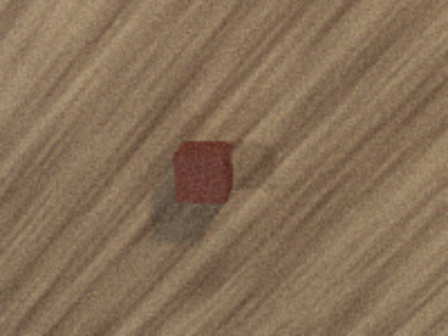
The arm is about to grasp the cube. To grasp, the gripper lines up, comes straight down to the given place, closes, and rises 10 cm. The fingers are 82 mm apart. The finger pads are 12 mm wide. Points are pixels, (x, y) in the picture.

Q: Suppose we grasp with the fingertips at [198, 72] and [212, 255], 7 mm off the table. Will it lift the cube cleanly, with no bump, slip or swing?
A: Yes.
